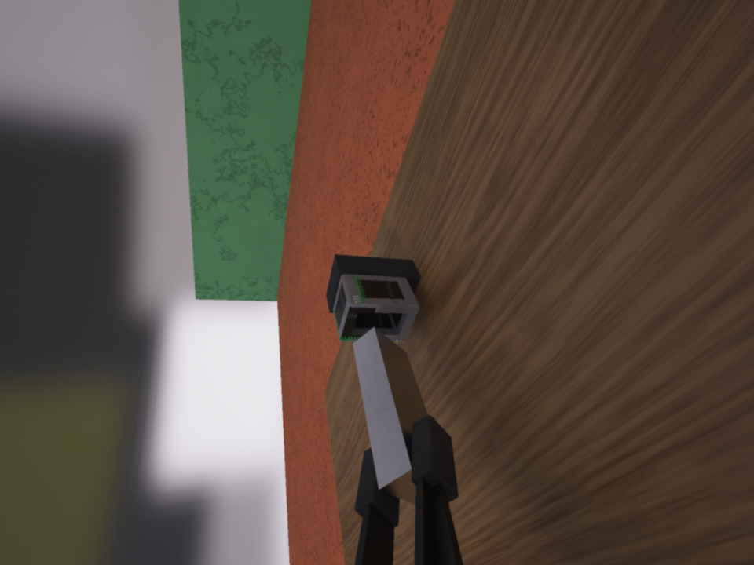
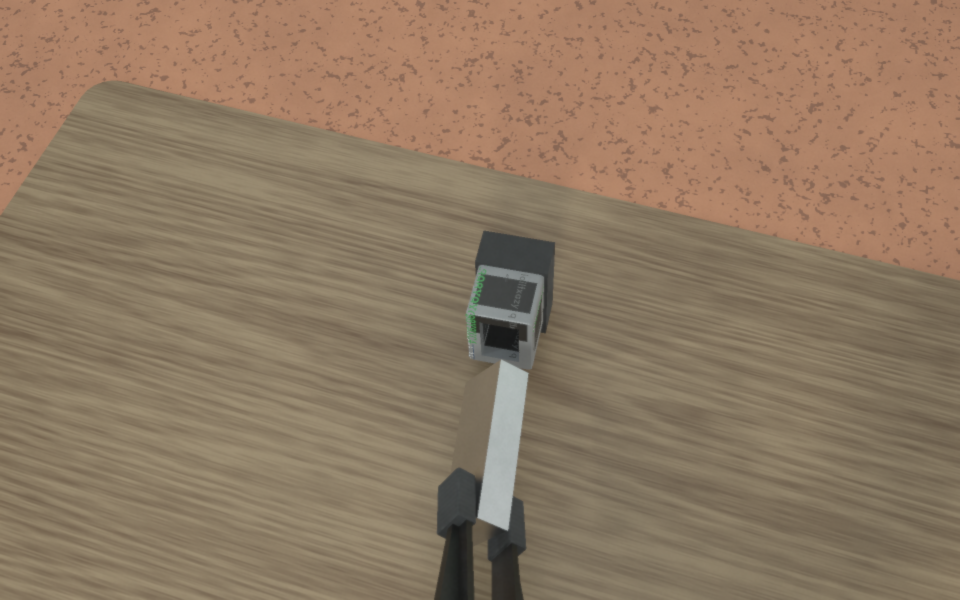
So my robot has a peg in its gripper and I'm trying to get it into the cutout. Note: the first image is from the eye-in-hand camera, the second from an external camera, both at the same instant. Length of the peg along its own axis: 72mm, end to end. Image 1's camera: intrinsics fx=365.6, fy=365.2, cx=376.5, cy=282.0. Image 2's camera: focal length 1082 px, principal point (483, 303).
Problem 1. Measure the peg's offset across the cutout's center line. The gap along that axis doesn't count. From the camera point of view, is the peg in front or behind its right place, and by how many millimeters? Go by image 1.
In front, 5.3 mm
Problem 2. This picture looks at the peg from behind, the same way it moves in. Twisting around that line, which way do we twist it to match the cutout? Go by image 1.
Counterclockwise.
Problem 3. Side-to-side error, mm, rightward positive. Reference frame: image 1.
-3.6 mm
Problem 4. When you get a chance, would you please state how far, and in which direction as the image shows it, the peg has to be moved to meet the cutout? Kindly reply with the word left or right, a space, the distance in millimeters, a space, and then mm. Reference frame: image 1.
right 3.6 mm
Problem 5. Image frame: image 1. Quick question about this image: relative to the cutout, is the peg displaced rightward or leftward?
It's displaced leftward.
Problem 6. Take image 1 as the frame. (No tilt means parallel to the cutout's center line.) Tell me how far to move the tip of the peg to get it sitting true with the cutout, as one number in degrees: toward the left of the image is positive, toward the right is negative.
2°
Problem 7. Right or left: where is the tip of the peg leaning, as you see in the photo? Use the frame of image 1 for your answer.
right
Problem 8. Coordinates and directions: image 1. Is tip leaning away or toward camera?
away
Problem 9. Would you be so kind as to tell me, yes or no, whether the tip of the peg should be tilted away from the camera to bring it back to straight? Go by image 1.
No
